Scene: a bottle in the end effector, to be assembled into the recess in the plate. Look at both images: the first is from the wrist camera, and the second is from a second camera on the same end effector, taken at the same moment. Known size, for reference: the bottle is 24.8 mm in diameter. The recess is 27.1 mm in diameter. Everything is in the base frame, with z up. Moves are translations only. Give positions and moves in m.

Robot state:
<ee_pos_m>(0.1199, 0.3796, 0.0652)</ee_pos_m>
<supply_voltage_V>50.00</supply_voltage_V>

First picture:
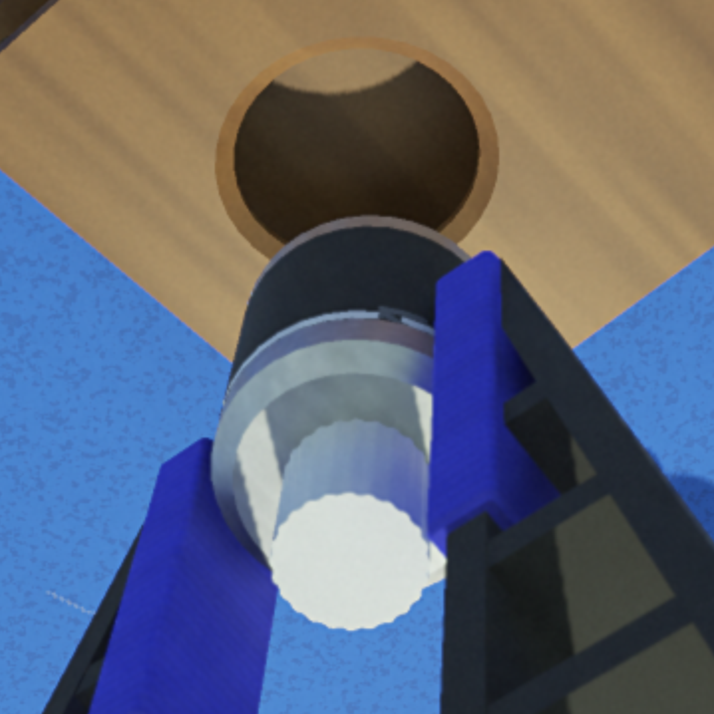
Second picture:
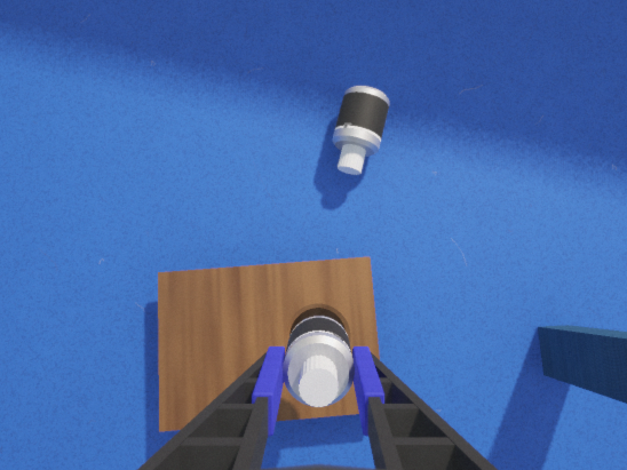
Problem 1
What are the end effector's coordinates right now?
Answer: (0.1199, 0.3796, 0.0652)
